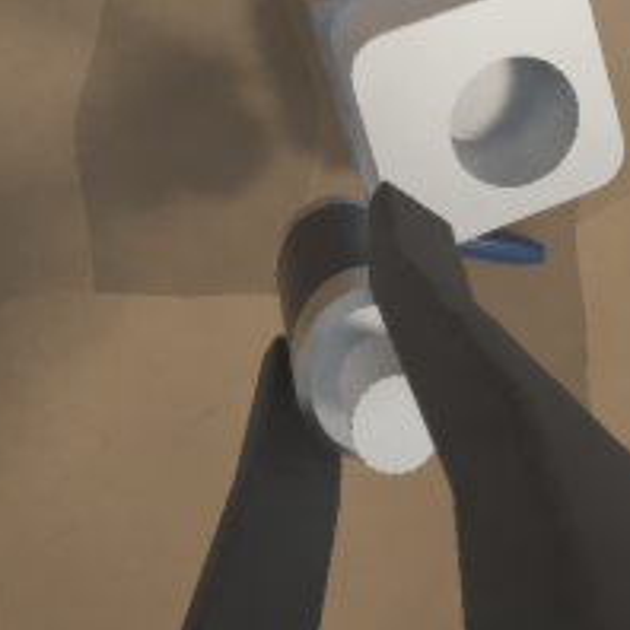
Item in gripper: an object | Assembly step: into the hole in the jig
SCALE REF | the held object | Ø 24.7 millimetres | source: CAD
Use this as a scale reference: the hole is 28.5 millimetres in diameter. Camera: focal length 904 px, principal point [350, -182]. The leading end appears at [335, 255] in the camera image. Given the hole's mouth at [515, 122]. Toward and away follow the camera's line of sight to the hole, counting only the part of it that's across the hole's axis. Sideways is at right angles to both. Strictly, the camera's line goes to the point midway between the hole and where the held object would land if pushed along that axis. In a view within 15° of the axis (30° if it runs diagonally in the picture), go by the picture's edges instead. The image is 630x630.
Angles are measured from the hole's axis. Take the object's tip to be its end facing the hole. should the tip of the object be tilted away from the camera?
no
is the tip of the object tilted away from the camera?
yes
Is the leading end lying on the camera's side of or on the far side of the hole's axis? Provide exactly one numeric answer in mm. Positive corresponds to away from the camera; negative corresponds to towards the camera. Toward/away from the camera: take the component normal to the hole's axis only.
2.8
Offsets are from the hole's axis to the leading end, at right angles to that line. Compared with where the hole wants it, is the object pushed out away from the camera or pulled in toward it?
Pushed out
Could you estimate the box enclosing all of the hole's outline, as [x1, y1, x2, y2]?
[450, 55, 579, 188]
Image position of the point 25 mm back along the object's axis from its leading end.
[355, 309]
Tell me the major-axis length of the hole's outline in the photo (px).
138
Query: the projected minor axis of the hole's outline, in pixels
123
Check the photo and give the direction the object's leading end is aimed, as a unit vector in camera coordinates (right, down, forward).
[-0.15, 0.11, 0.98]
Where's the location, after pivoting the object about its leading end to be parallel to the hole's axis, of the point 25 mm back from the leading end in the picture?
[361, 339]
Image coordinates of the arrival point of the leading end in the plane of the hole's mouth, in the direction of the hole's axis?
[333, 249]
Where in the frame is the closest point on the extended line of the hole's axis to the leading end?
[519, 127]
